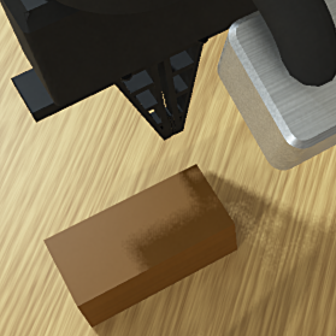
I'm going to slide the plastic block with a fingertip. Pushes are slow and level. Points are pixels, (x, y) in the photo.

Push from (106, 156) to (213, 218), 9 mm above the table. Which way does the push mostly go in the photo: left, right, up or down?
right

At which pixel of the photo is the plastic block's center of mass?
(144, 245)

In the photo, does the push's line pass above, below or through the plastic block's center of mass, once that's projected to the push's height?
Above it

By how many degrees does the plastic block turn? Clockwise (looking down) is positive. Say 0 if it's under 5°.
30
